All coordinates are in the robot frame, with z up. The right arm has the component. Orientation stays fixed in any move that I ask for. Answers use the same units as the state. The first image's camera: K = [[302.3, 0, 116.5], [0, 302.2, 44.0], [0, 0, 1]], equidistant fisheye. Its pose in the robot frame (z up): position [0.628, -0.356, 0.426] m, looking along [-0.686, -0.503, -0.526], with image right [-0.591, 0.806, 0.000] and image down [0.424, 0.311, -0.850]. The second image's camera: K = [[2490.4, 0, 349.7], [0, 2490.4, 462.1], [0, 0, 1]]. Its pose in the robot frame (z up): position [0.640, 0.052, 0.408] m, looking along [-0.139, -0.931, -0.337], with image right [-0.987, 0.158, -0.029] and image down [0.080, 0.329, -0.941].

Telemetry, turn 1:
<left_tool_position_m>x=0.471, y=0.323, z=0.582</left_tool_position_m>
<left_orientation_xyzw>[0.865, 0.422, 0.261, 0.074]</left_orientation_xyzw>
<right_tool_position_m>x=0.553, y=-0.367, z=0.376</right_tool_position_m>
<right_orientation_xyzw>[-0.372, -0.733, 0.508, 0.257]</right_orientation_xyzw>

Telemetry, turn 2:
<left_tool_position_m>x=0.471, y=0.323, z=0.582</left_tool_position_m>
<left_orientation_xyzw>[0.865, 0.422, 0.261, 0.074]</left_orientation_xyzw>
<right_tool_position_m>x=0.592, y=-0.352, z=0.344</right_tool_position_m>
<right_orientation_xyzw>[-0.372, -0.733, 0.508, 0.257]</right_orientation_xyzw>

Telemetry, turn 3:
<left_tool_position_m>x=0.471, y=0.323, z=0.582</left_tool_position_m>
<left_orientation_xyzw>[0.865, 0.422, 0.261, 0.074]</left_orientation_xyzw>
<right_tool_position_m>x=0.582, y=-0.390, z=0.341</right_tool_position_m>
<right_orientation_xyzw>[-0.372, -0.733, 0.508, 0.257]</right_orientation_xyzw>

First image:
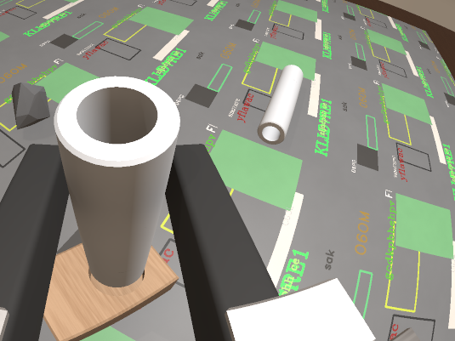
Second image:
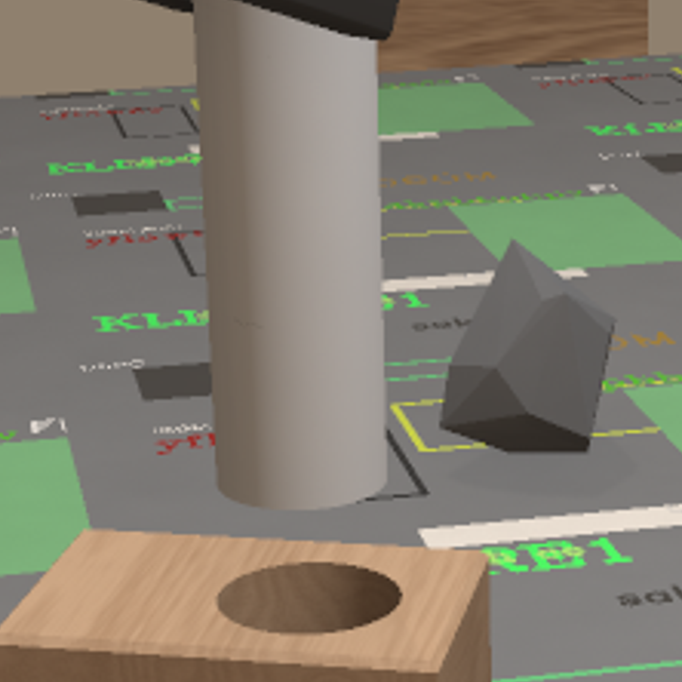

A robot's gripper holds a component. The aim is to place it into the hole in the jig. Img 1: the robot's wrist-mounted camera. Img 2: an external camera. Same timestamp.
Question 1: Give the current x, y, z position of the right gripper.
x=0.582, y=-0.390, z=0.341

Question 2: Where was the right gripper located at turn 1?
x=0.553, y=-0.367, z=0.376

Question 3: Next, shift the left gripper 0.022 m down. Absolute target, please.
x=0.471, y=0.323, z=0.560
